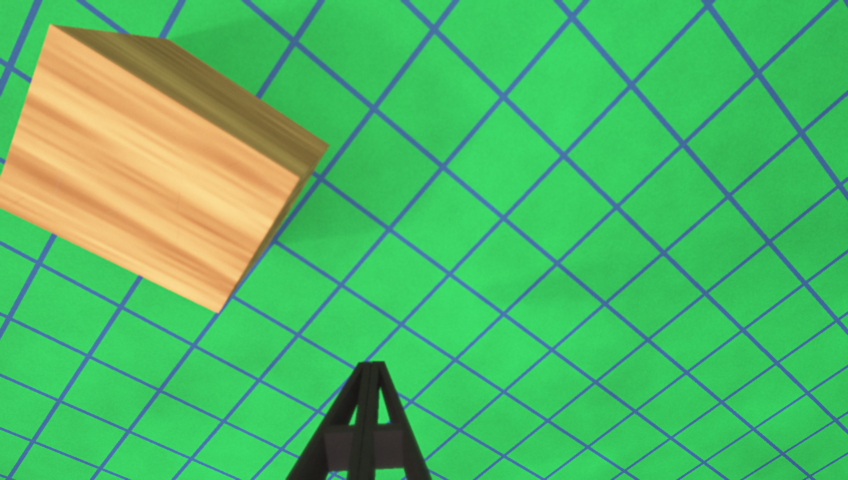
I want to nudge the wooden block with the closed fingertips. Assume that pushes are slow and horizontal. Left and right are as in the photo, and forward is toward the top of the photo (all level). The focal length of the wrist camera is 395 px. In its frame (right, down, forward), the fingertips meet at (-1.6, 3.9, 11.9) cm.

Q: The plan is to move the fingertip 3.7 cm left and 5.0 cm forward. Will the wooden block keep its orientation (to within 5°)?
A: Yes.

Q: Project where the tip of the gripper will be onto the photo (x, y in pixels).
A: (208, 218)
